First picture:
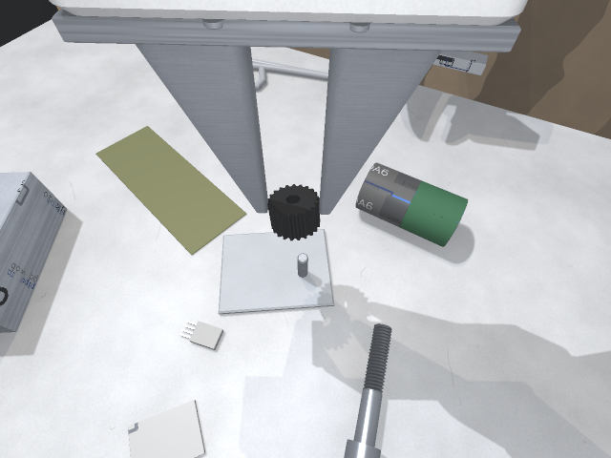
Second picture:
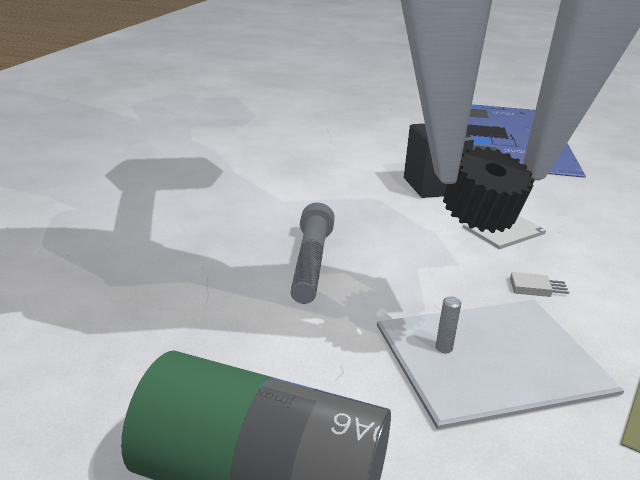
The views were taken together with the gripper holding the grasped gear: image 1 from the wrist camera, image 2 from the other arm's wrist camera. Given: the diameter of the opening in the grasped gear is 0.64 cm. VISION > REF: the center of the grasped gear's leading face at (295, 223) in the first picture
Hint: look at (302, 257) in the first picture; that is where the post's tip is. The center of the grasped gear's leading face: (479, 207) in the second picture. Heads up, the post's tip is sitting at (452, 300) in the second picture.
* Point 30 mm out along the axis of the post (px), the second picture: (466, 220)

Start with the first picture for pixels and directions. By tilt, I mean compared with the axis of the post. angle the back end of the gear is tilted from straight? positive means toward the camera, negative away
-15°

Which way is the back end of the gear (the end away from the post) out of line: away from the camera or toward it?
Away from the camera

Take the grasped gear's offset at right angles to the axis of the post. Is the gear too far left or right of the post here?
left

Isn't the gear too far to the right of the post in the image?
No
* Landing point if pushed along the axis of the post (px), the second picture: (462, 299)
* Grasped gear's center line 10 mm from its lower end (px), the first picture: (293, 207)
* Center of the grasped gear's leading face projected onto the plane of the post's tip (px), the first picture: (296, 257)
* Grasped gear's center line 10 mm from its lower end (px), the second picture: (490, 181)

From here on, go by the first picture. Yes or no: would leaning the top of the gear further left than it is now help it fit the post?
no

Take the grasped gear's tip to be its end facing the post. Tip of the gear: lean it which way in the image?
Left
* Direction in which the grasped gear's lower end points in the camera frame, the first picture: [0.06, 0.73, 0.68]

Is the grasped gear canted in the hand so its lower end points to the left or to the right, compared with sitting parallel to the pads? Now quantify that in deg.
5° right
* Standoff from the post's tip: 34 mm
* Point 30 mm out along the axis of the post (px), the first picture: (303, 228)
